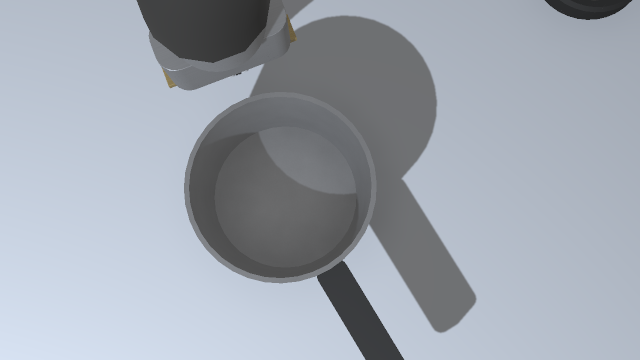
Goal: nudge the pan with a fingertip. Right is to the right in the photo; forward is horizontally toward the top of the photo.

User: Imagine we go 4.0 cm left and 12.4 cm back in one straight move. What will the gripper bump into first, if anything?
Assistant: The pan
